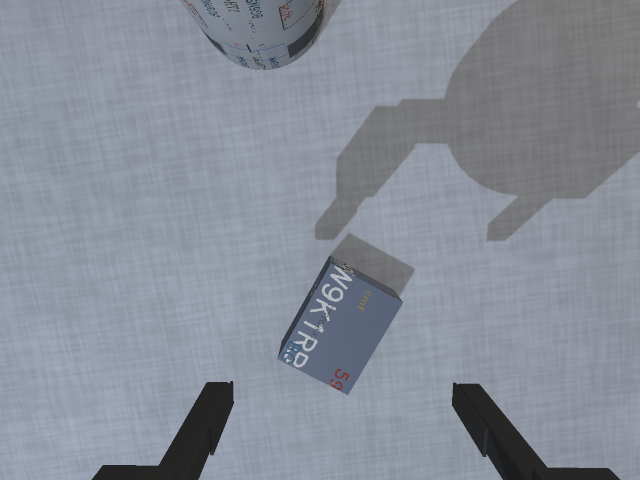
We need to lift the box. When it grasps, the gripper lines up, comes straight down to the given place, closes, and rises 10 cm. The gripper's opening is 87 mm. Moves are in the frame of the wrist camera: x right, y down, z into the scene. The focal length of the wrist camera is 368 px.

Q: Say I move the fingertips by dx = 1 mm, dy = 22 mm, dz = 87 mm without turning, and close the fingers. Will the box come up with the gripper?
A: No.

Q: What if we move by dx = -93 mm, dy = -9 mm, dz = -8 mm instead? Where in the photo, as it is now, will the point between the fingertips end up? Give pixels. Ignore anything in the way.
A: [96, 378]

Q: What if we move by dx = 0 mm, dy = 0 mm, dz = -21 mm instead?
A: [346, 418]

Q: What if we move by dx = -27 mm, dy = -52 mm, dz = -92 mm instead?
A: [201, 296]

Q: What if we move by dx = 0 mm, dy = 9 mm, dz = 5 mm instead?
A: [342, 409]

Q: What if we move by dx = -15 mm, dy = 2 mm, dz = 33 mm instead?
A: [308, 368]

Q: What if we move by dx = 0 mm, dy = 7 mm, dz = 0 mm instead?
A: [343, 410]

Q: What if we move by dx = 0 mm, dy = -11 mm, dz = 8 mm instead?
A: [341, 359]
